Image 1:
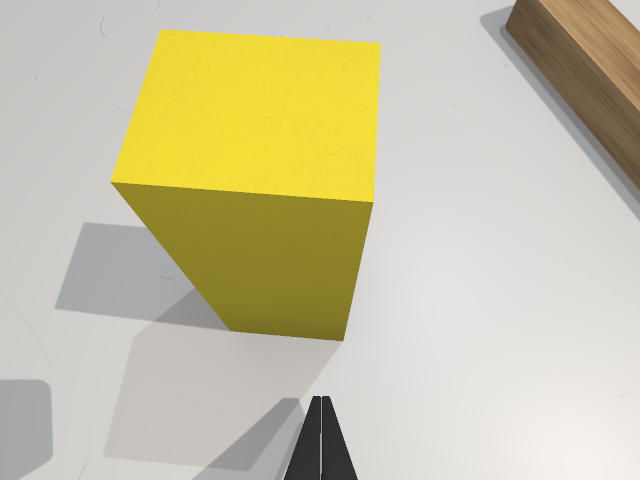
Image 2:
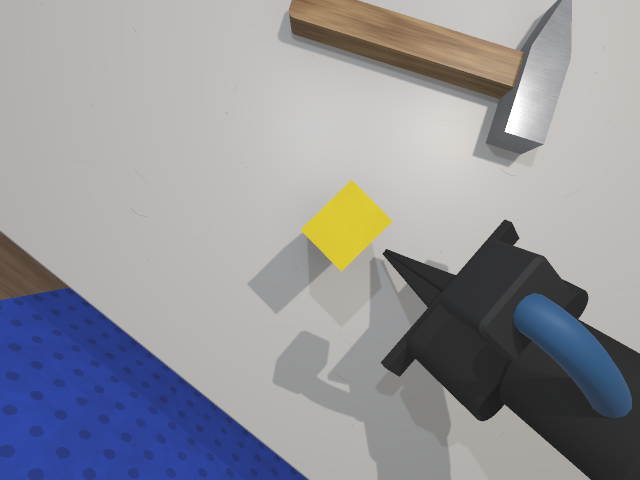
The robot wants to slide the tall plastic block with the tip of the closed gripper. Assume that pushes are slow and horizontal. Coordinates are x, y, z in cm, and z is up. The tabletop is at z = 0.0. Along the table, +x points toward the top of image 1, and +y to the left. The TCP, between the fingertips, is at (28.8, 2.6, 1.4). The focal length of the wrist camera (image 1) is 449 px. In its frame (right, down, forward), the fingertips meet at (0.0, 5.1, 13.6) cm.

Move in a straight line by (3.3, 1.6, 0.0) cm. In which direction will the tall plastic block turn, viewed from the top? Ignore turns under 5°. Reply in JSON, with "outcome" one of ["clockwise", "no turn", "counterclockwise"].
{"outcome": "clockwise"}

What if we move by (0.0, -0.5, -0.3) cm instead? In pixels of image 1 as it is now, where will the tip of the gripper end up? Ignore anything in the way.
(335, 408)
